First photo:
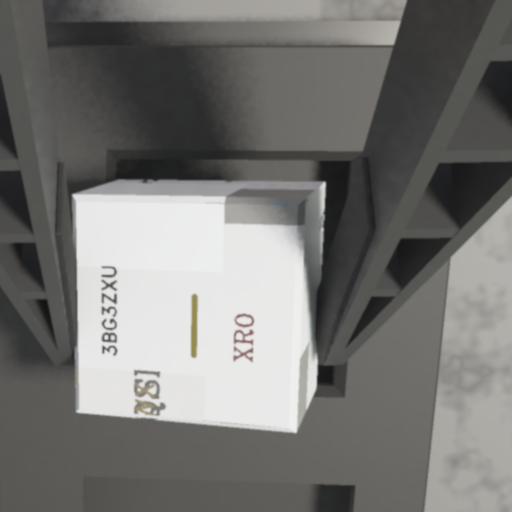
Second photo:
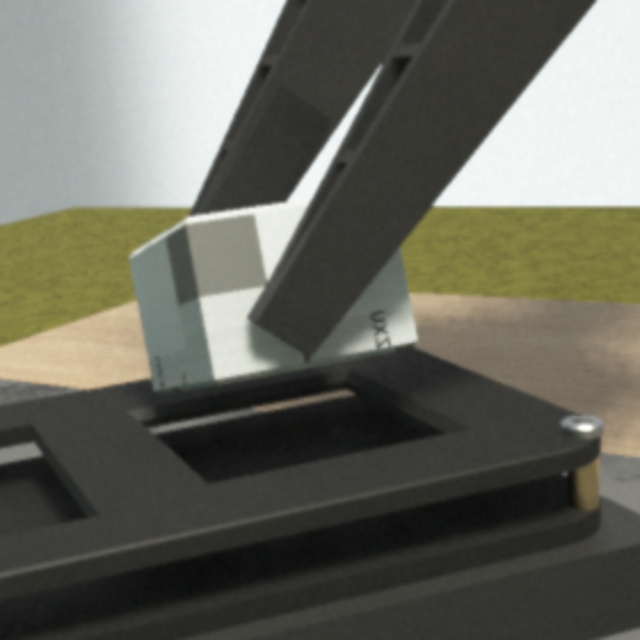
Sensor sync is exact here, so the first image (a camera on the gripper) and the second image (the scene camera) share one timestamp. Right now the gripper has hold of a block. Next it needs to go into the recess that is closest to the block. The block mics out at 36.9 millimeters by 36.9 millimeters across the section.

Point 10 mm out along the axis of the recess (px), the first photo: (233, 286)
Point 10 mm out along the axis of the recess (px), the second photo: (281, 365)
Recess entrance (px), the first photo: (228, 276)
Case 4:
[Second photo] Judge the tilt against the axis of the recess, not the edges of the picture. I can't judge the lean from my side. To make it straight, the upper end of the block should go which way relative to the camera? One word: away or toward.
toward
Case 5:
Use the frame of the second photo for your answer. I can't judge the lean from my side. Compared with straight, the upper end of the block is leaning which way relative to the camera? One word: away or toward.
away
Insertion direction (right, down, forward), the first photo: [0.08, -0.26, 0.96]
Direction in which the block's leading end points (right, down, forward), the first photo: [0.36, -0.25, 0.90]
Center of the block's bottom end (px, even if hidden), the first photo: (217, 282)
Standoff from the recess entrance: 8.1 mm
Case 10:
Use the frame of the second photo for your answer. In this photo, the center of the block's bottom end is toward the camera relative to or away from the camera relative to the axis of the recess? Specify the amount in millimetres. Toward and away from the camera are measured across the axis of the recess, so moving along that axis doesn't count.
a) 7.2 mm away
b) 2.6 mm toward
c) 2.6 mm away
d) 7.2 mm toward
c
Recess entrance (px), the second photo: (286, 419)
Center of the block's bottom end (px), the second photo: (279, 372)
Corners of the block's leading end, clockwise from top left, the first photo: (125, 184), (319, 187), (311, 381), (126, 367)
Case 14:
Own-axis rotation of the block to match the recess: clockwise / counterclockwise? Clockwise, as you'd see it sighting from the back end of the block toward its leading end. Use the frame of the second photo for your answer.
Clockwise
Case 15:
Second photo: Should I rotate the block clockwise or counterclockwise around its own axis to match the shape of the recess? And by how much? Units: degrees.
Clockwise, 1.5°
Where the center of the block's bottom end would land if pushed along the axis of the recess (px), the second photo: (282, 415)
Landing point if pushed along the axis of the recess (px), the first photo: (214, 274)
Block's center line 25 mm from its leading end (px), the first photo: (185, 310)
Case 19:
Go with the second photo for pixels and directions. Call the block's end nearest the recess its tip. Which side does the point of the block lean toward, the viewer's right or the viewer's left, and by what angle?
The viewer's right, 5.8°
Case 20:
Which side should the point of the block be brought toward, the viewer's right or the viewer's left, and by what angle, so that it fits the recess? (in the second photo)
The viewer's left, 5.8°
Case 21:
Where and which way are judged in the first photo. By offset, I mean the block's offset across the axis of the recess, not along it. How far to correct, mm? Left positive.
-2.6 mm
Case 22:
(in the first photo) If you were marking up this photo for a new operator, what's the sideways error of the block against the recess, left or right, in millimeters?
Left, 2.6 mm
